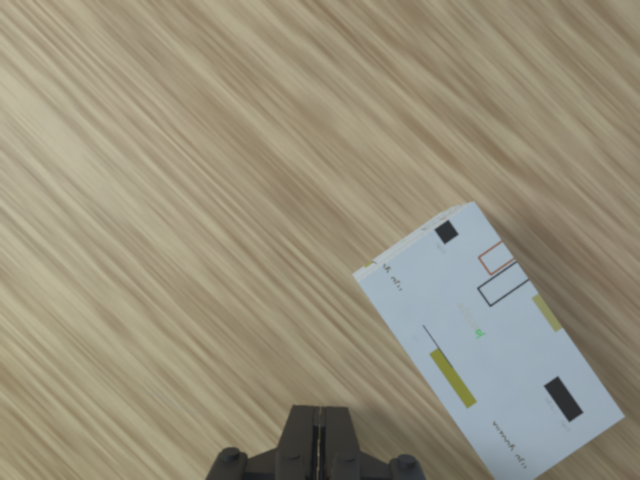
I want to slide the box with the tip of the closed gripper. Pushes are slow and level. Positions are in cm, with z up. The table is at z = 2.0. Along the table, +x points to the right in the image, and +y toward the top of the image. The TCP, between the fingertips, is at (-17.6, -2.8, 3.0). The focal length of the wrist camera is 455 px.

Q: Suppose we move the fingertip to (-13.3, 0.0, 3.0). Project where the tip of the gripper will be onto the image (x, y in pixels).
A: (447, 355)

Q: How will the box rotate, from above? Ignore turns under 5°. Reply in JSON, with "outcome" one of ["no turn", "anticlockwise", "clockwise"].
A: {"outcome": "no turn"}
